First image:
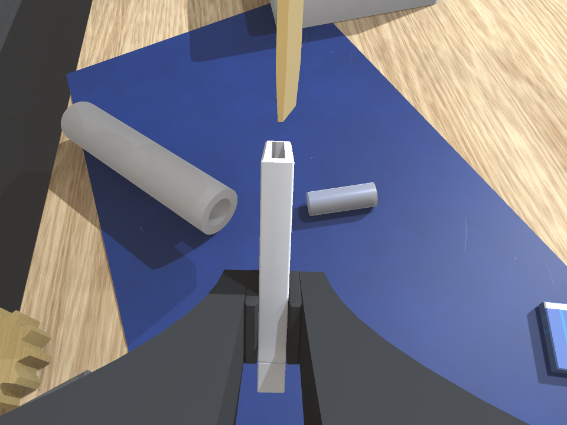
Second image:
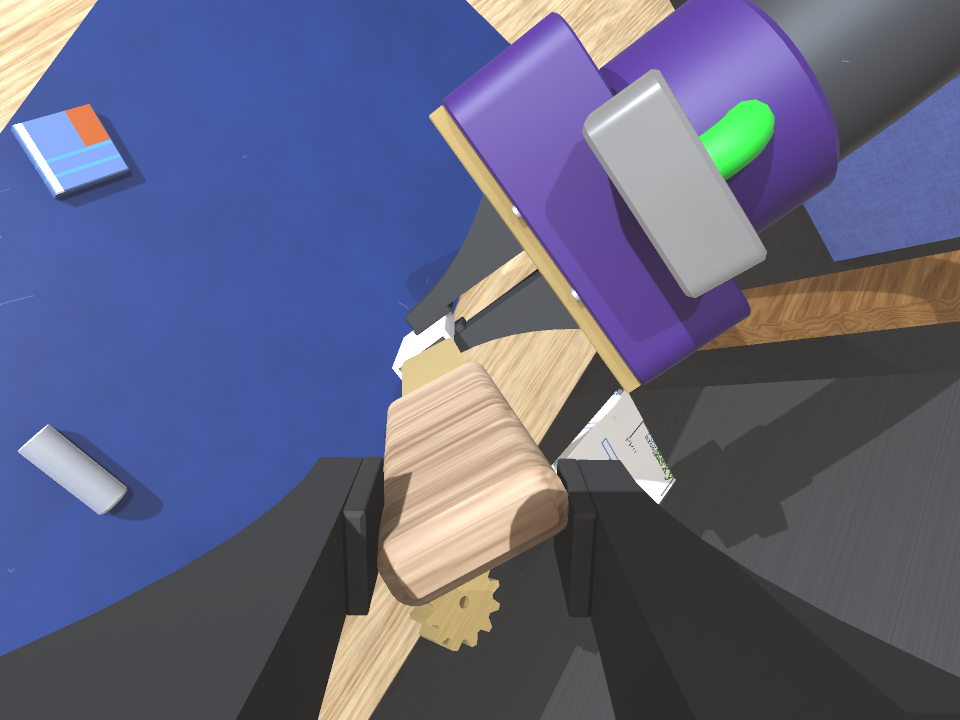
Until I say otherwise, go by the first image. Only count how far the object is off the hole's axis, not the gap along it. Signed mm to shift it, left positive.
2 mm
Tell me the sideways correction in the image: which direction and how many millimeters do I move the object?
Left, 2 mm
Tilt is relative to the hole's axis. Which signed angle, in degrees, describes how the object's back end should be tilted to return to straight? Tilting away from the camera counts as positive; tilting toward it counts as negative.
+6.1°
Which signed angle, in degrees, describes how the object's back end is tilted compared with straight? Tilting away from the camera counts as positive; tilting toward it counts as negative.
-6.1°
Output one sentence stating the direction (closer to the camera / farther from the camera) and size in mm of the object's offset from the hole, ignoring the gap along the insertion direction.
The object is 3 mm closer to the camera.
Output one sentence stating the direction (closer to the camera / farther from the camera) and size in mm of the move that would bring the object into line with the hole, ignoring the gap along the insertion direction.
Move it 3 mm farther from the camera.
